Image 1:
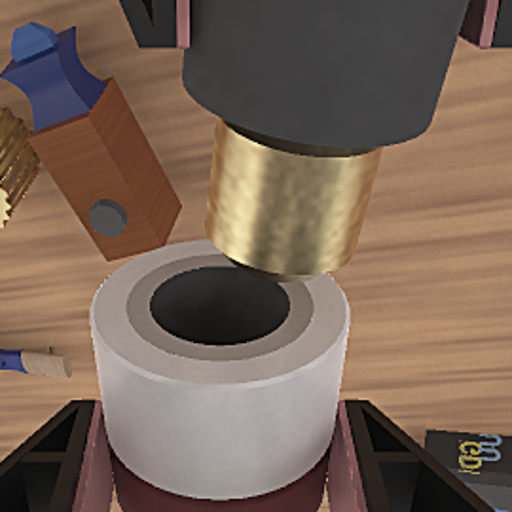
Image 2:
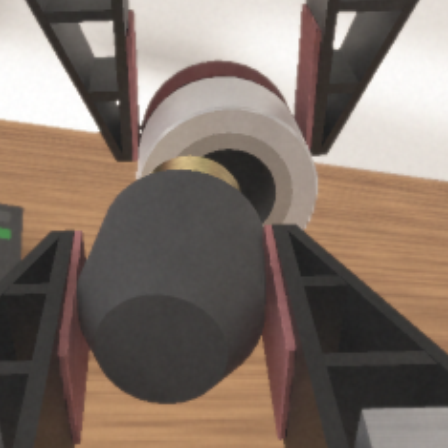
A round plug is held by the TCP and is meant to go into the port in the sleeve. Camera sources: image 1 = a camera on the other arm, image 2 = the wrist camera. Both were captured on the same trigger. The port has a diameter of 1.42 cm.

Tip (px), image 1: [276, 253]
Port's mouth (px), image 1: [219, 303]
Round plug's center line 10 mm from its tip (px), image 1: [297, 144]
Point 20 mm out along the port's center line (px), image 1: [219, 94]
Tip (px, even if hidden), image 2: [192, 198]
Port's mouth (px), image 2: [226, 195]
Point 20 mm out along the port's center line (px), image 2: [238, 261]
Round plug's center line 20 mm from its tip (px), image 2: [177, 271]
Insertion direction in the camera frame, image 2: [0.01, -0.51, 0.86]
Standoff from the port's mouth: 7.3 mm
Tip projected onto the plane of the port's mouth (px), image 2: [190, 177]
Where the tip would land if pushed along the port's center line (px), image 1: [272, 320]
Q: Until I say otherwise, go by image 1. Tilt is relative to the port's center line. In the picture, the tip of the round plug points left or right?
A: left
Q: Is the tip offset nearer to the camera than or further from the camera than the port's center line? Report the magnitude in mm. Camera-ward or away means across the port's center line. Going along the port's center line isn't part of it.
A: Nearer, 2.7 mm
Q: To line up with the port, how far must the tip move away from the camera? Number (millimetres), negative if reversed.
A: 2.7
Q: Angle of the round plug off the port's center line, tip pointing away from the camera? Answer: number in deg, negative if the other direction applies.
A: -0.6
